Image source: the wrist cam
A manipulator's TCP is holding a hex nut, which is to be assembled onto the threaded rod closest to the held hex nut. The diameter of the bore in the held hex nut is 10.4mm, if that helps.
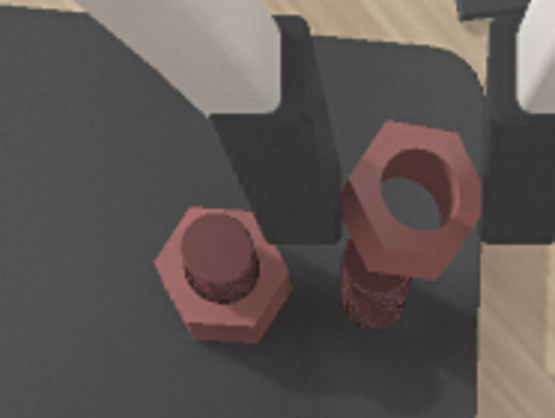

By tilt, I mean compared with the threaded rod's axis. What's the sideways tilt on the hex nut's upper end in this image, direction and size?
Right, 10°
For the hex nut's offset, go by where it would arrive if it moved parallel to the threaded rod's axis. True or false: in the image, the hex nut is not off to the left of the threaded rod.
True
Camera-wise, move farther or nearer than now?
Nearer
